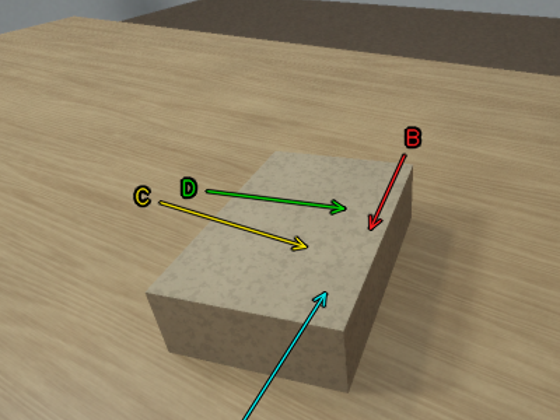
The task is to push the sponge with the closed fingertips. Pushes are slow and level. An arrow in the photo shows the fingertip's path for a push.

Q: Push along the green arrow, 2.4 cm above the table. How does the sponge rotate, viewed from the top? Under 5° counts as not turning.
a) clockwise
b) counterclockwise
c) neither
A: a
